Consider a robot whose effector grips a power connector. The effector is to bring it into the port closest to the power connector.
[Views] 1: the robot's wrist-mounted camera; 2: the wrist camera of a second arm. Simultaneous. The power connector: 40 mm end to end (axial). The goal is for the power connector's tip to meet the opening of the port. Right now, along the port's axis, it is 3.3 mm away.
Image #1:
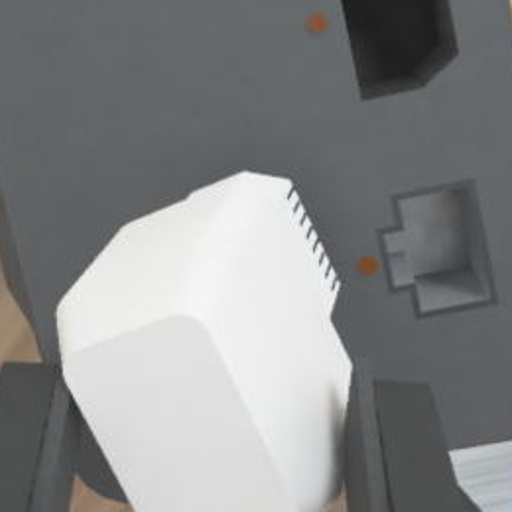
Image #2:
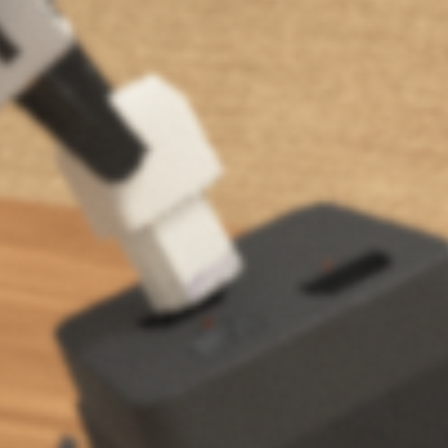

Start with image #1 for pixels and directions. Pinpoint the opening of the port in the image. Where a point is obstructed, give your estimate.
(258, 286)

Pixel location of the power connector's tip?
(271, 248)

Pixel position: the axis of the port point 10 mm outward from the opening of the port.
(254, 311)

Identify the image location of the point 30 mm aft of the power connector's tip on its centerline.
(208, 380)

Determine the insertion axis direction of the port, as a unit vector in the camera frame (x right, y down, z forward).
[0.11, -0.17, 0.98]

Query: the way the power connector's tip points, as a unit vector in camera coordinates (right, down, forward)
[0.24, -0.30, 0.92]

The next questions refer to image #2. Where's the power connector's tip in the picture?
(204, 286)

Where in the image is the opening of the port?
(184, 309)

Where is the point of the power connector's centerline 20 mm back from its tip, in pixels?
(154, 195)

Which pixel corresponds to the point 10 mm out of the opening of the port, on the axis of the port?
(167, 262)

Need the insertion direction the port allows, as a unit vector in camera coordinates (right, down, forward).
[0.31, 0.89, 0.34]

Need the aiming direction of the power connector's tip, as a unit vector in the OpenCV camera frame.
[0.46, 0.86, 0.22]

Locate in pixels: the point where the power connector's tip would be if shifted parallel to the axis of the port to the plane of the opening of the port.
(209, 302)

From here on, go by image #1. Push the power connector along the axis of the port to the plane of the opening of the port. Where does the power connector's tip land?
(272, 241)

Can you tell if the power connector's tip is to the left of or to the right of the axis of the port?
right

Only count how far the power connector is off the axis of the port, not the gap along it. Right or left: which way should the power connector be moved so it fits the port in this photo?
left

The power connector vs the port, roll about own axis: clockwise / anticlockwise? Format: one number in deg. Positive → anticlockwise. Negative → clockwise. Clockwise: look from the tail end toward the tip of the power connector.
12.5

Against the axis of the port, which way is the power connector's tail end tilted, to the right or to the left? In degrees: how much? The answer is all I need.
left, 8.0°

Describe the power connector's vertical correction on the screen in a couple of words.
Move it down

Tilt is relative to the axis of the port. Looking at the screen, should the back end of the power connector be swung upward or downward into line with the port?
upward
